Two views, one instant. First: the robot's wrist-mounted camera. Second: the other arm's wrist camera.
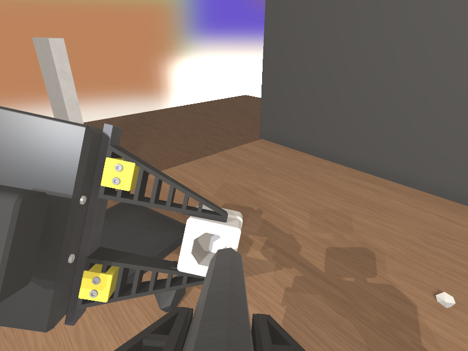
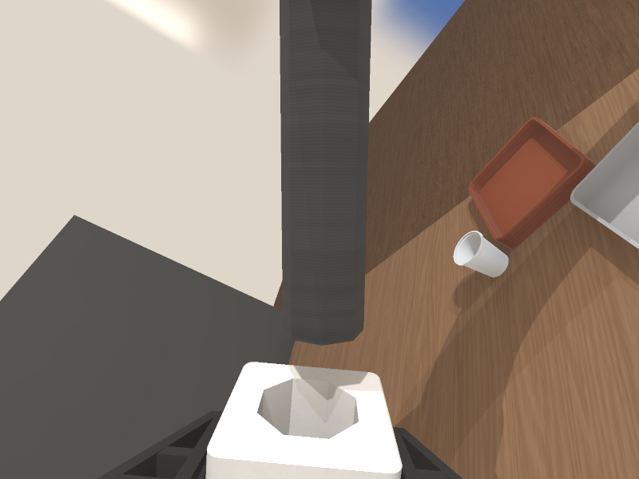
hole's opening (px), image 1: (208, 250)
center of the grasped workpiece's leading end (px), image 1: (227, 264)
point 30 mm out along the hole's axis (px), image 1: (202, 267)
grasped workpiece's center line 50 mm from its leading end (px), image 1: (224, 298)
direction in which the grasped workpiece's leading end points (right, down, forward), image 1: [0.00, 0.04, 1.00]
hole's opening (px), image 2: (308, 404)
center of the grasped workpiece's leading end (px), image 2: (323, 328)
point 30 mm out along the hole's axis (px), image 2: (320, 266)
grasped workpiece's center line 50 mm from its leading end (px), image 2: (324, 109)
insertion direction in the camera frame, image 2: [-0.08, 0.98, 0.16]
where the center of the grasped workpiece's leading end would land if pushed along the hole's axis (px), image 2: (318, 376)
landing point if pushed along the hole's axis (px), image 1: (227, 257)
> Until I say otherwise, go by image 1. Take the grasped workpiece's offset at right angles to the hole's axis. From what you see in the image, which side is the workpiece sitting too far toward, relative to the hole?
The right
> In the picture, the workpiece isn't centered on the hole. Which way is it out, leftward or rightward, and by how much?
Rightward, 12.3 mm
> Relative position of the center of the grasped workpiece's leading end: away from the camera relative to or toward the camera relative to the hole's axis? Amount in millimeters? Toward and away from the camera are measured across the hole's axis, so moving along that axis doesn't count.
away, 1.7 mm
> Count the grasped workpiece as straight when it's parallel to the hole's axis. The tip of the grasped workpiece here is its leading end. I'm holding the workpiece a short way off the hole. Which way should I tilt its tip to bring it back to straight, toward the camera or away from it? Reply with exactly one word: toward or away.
toward
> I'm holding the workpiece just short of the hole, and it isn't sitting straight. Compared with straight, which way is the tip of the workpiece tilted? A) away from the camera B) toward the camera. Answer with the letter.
A
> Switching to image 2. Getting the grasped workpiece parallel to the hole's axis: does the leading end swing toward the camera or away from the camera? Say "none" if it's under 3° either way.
none
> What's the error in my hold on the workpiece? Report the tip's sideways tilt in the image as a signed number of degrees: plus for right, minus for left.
4°
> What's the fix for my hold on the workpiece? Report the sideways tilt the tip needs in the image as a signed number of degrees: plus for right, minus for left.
-4°
